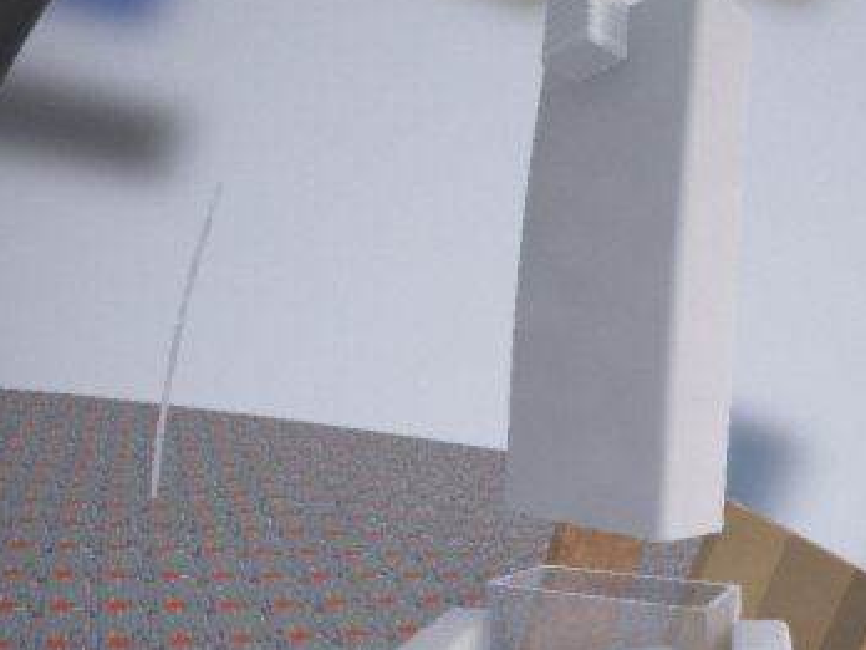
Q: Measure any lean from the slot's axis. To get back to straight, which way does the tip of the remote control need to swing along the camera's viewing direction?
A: Toward the camera

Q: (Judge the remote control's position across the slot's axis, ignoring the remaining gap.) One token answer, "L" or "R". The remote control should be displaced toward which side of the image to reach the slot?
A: R

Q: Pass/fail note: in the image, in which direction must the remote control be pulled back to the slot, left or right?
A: Right

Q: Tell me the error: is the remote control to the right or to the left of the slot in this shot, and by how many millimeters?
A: To the left, 1 millimeter
